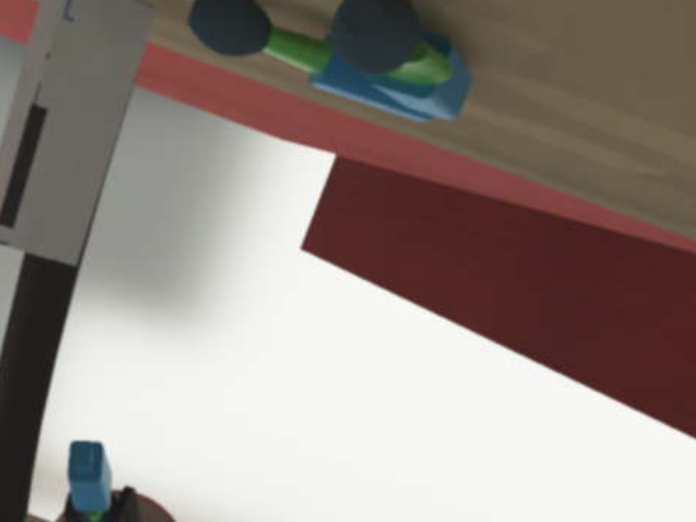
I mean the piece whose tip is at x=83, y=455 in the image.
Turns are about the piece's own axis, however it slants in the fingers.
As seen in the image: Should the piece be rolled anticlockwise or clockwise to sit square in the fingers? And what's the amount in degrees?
clockwise, 18°

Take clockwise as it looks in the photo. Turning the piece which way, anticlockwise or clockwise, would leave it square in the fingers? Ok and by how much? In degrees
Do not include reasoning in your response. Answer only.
clockwise, 18°

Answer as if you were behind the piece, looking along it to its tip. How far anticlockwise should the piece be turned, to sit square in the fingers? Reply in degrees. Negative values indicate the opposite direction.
+18

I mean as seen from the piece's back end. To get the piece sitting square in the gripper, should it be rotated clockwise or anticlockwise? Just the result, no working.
anticlockwise
